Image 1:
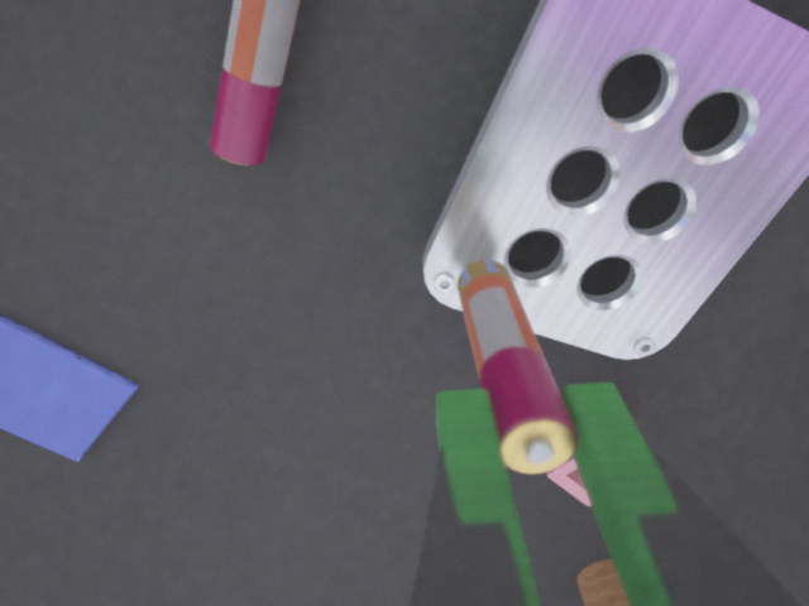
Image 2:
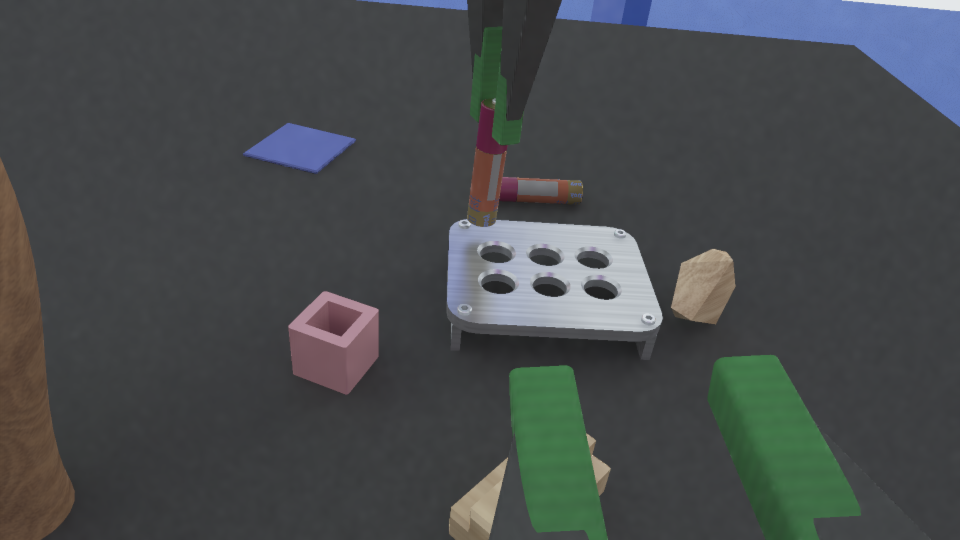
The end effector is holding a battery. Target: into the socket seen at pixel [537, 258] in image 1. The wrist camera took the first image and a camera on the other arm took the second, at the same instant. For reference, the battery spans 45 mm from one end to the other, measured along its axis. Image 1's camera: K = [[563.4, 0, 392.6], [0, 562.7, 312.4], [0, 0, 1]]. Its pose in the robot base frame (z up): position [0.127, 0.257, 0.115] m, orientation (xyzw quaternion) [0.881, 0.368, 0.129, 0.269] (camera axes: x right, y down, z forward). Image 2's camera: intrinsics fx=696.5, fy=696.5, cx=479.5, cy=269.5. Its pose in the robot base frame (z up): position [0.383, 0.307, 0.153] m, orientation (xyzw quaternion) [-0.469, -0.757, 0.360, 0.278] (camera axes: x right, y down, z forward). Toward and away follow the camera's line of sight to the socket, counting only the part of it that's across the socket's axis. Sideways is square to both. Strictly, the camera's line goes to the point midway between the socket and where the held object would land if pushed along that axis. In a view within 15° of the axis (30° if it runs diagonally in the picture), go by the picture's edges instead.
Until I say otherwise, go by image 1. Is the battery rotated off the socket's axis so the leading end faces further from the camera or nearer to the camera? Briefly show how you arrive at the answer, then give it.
Leading end at x=483, y=282
30 mm back along its center line: x=515, y=379
If it were straight, that would be at x=515, y=385
The difference has a component of 5.6 px nearer to the camera
At about 4.89 px/mm, that's 5.6 / 4.89 = 1.1 mm
Its rear end leans asin(1.1 / 30) = 2° that way, so its leading end points further from the camera
Final answer: Further
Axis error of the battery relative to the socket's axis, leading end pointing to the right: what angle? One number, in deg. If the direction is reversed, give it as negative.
-1
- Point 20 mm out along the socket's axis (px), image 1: x=564, y=314
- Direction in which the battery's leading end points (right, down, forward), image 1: [-0.03, -0.53, 0.84]
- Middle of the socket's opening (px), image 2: x=496, y=251
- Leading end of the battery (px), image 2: x=481, y=220
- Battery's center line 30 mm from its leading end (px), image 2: x=492, y=143
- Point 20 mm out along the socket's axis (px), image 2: x=502, y=202
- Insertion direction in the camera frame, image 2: [-0.08, 0.81, 0.59]
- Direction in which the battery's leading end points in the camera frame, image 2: [-0.12, 0.81, 0.57]
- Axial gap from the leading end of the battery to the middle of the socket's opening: 6.2 mm
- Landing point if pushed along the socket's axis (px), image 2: x=479, y=234
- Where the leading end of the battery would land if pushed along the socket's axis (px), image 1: x=478, y=266
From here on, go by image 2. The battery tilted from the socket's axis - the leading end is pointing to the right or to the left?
Left
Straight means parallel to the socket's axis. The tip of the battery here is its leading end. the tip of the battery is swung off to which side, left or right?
left
